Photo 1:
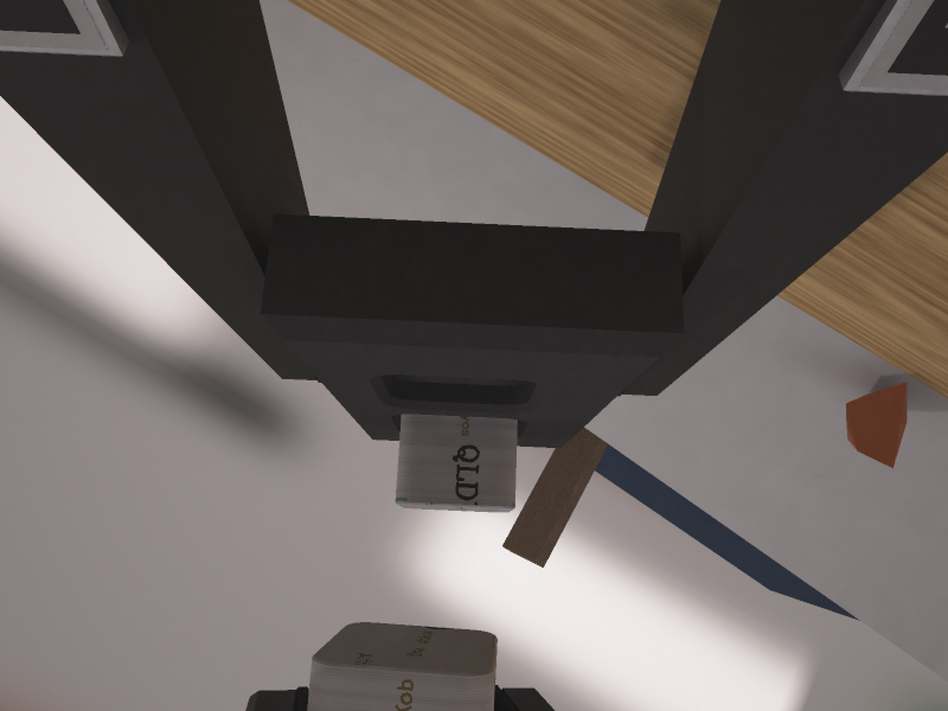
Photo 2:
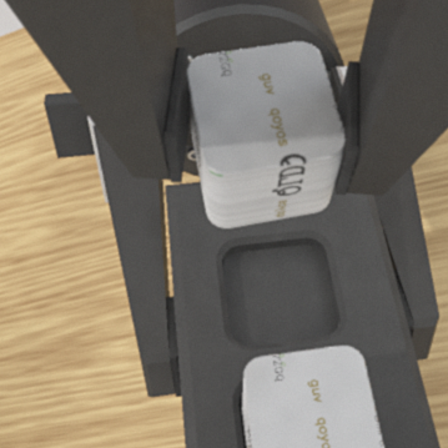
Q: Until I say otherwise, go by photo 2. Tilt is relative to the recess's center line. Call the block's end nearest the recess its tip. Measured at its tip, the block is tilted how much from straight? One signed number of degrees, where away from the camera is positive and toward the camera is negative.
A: +6°

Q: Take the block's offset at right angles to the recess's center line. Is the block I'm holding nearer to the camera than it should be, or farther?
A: It's farther than it should be.

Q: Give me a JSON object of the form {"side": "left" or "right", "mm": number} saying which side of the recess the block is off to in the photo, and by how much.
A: {"side": "left", "mm": 6.5}

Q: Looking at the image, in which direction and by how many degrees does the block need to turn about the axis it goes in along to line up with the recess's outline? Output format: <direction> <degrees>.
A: clockwise 4

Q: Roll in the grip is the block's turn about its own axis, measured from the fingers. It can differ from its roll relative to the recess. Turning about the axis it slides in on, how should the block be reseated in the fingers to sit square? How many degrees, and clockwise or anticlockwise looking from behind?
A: 16 degrees clockwise
